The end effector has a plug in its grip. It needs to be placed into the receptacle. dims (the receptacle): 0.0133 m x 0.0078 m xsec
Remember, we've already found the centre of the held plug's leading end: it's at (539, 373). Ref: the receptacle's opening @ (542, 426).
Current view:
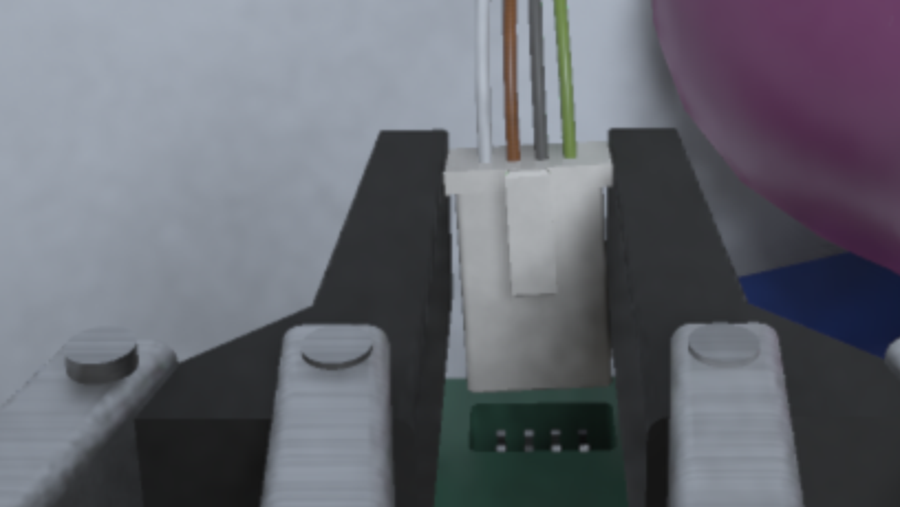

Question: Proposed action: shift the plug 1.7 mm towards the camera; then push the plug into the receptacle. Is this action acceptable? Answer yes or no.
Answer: No. Tilt the plug's back end 2° right and 8° towards the camera, pivoting on its leading end. Then make that move, and push it straight in.
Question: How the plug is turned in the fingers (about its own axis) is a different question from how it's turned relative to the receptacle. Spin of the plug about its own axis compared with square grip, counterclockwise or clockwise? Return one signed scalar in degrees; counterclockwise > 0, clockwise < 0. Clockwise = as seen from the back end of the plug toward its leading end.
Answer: 0
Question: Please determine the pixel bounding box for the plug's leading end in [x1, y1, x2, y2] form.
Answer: [467, 354, 613, 394]
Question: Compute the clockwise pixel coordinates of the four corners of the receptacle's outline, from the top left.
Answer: (470, 403), (612, 402), (617, 450), (467, 451)
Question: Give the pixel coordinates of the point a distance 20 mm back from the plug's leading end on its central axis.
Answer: (528, 162)
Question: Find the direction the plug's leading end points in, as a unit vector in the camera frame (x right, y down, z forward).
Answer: [0.06, 0.98, 0.17]
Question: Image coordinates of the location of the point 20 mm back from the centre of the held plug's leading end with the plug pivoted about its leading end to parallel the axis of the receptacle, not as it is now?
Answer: (536, 172)
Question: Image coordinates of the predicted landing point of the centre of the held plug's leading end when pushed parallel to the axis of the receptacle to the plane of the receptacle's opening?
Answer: (540, 415)
